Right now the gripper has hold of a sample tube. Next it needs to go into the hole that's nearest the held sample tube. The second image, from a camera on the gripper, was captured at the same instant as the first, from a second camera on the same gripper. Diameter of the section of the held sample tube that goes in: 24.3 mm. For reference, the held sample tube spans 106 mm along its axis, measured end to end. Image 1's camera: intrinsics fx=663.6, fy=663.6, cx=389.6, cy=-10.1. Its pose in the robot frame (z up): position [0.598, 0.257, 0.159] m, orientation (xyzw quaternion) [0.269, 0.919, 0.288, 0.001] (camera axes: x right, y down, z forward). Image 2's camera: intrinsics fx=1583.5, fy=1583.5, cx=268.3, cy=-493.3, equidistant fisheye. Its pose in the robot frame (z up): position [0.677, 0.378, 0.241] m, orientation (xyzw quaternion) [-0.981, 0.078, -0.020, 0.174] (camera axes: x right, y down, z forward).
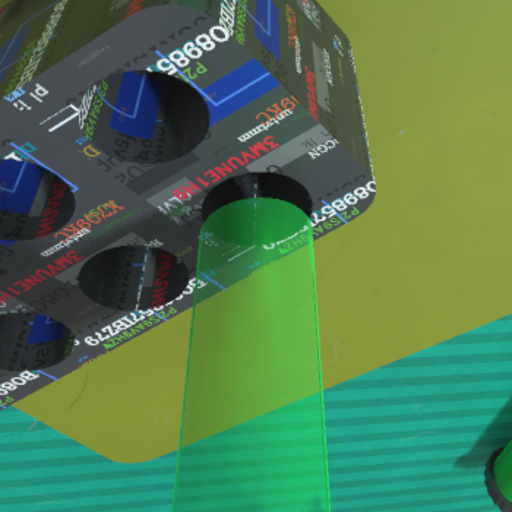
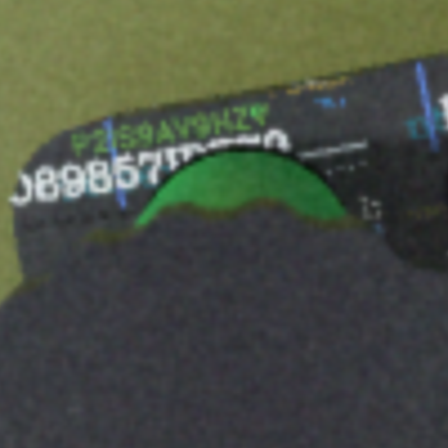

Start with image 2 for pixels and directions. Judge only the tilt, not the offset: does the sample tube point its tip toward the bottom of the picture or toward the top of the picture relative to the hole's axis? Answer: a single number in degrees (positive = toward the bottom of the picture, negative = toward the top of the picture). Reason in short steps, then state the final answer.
Tip at [245, 255]
50 mm back along its center line: [244, 326]
If it were straight, that would be at [244, 326]
The difference has a component of 0.0 px toward the bottom of the picture
At about 11.71 px/mm, that's 0.0 / 11.71 = 0.0 mm
Its back end leans asin(0.0 / 50) = 0° that way
So: 0

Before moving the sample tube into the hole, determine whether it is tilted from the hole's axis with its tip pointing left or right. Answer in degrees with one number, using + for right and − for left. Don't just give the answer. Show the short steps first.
Tip at [245, 255]
50 mm back along its center line: [244, 326]
If it were straight, that would be at [244, 326]
The difference has a component of 0.0 px left
At about 12.41 px/mm, that's 0.0 / 12.41 = 0.0 mm
Its back end leans asin(0.0 / 50) = 0° that way
So: 0

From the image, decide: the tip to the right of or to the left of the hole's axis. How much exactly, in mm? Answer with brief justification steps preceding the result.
Tip at [245, 255], hole at [245, 248]
Gap along the axis ≈ 6.1 mm
Pushed straight in, it lands at [245, 249]
Its miss has a component of 0.3 px left
Scale that way ≈ 8.69 px/mm
Offset = 0.3 / 8.69 = 0.0 mm
So: 0.0 mm

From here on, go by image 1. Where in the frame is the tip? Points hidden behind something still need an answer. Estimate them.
[256, 231]

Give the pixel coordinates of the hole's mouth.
[257, 210]

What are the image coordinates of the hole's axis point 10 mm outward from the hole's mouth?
[257, 247]

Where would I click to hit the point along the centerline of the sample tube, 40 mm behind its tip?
[253, 426]

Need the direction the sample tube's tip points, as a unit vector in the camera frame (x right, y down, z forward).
[-0.15, -0.53, 0.83]

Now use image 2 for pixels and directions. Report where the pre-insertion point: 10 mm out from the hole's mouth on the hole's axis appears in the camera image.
[245, 258]

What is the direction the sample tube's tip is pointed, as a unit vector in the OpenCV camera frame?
[-0.01, 0.35, 0.94]

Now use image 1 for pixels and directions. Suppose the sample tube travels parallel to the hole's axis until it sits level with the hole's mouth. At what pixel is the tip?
[257, 209]
